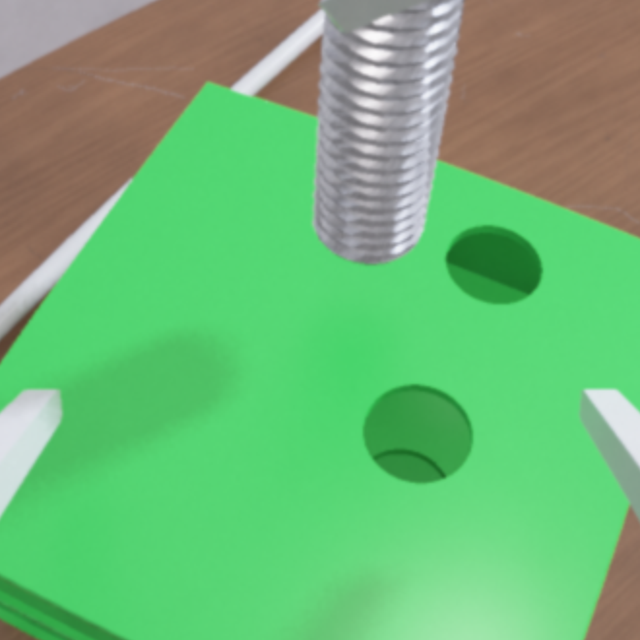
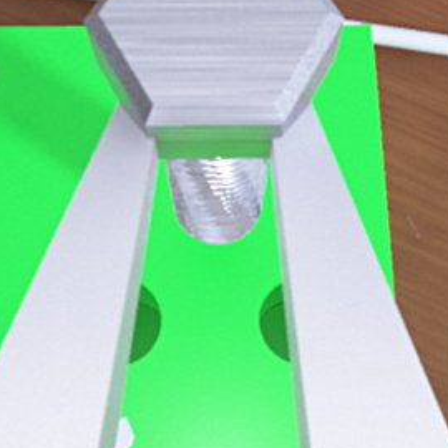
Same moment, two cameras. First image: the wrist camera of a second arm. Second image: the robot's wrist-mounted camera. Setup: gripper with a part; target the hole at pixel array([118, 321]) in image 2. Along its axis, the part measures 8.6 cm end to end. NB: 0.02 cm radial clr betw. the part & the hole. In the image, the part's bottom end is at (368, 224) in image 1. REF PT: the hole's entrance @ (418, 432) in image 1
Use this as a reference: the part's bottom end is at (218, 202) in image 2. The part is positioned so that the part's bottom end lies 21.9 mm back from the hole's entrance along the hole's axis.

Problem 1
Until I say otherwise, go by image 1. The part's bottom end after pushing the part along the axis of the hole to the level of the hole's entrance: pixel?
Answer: (359, 294)
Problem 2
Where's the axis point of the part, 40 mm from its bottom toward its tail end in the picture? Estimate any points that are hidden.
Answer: (387, 55)
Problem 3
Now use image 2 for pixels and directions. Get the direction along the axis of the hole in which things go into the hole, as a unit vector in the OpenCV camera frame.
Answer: [0.00, 0.42, 0.91]
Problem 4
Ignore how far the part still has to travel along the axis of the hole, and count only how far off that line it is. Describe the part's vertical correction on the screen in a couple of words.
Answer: Move it down
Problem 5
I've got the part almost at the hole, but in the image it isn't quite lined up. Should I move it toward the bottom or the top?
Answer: bottom
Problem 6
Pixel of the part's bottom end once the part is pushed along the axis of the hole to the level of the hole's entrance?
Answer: (218, 229)
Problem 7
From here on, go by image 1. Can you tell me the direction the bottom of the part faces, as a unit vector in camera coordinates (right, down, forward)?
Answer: [-0.04, 0.48, 0.88]
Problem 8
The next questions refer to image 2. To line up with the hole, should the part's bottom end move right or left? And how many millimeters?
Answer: left, 23.3 mm
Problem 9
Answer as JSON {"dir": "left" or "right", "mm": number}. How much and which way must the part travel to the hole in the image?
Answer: {"dir": "left", "mm": 23.3}
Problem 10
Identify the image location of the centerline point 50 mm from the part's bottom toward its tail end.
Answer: (216, 115)
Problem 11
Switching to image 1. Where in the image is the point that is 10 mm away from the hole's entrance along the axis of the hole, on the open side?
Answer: (425, 406)
